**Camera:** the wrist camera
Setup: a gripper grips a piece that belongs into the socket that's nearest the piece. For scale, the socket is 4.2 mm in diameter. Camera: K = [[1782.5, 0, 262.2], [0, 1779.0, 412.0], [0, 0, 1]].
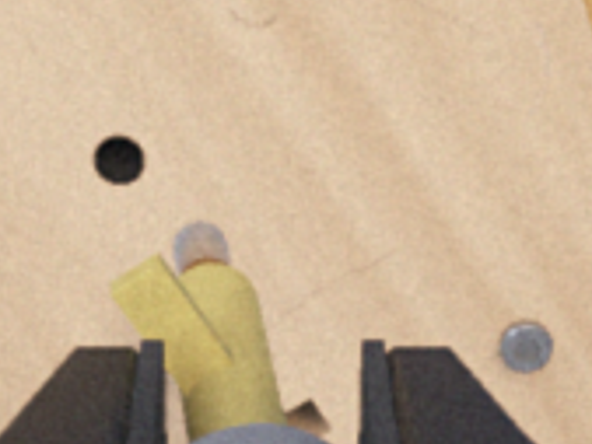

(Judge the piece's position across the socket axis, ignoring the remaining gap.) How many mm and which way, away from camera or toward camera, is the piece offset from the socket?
3.3 mm toward the camera.
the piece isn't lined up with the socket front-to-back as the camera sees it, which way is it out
forward, toward the camera
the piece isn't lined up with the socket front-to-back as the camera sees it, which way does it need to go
back, away from the camera
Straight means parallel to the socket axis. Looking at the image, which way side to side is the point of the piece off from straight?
Left
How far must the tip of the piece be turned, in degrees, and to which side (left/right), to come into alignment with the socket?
6 degrees, right
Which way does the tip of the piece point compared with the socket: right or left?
Left
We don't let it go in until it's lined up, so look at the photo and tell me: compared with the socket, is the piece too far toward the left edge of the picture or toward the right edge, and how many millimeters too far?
Toward the right edge, 6.6 mm
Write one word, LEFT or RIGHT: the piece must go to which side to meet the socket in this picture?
LEFT
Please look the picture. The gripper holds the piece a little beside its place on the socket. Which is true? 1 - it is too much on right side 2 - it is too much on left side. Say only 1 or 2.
1
